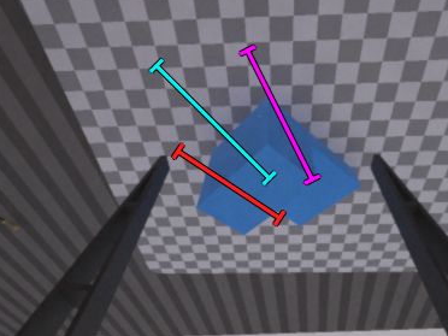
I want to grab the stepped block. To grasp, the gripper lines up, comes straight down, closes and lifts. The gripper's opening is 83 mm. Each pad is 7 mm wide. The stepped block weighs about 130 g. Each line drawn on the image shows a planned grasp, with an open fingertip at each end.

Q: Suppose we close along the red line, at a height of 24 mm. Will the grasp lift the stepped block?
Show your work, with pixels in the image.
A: Open fingertips: (178, 151) and (279, 218)
Way in: clear.
The fingers overlap it by 27 mm from their tips.
Width at the pads: 33 mm
Once gripped, the pads press on it head-on.
Weight: about 130 g
Center of mass: (273, 170), 29 mm horizontally from the middle of where it's gripped
The pads can hold that.
Answer: Yes
